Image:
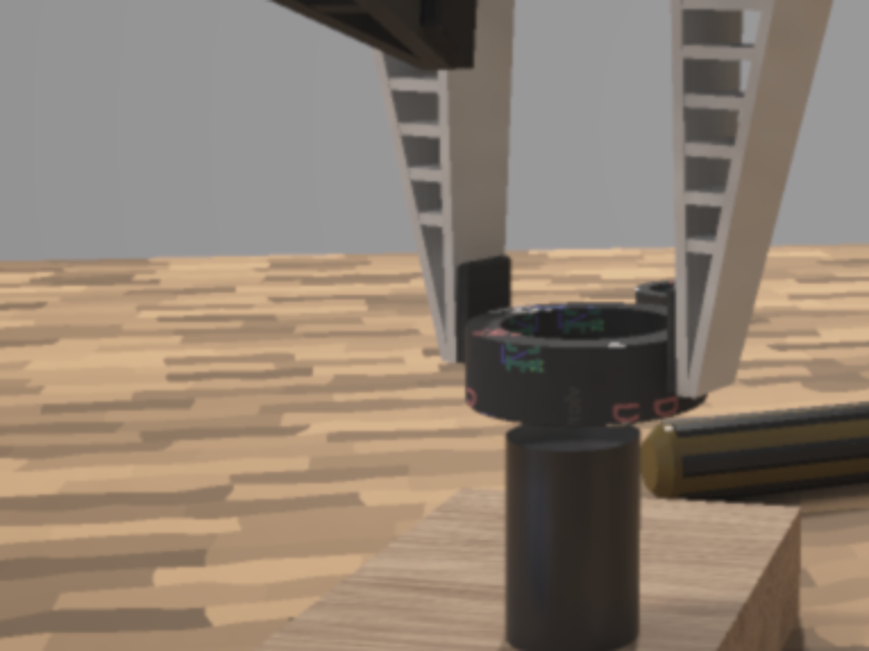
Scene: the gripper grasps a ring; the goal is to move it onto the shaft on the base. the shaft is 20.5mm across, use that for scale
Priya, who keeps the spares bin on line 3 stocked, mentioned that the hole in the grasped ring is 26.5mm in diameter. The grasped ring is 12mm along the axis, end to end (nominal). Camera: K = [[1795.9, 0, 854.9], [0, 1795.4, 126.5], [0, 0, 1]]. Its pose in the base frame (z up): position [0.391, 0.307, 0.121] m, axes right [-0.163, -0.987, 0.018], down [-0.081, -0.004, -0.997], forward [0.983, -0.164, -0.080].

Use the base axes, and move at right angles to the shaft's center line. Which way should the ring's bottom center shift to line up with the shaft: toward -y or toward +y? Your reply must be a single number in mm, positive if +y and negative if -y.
2.1
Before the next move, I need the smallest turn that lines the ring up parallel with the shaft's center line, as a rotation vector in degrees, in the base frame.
[0, 0, 0]
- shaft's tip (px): (573, 433)
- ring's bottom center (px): (587, 398)
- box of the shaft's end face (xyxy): [505, 417, 640, 451]
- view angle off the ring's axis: 77°
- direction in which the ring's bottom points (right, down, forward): [-0.01, 1.00, 0.08]
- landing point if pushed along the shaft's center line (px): (587, 430)
